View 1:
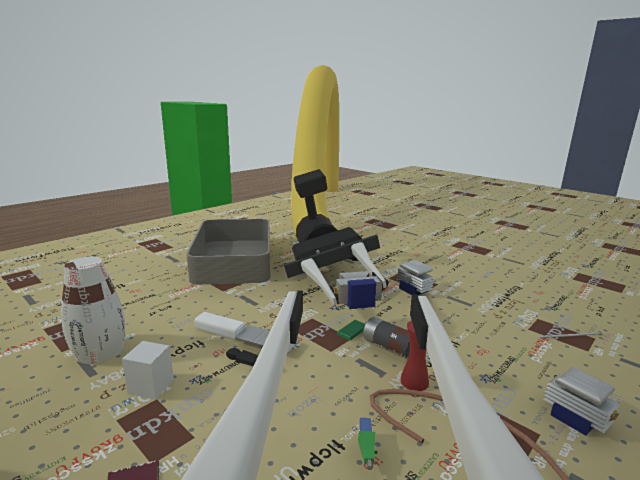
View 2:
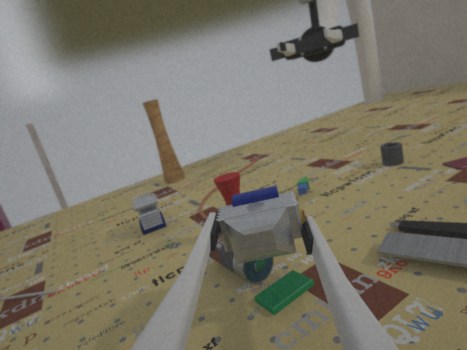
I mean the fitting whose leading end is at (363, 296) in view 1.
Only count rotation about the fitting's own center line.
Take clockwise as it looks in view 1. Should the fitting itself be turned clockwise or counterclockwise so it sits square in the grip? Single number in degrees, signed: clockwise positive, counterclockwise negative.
-15

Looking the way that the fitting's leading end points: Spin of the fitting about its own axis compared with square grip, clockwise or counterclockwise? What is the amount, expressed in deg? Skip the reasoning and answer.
Counterclockwise, 15°

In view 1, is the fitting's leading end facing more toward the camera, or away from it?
Toward
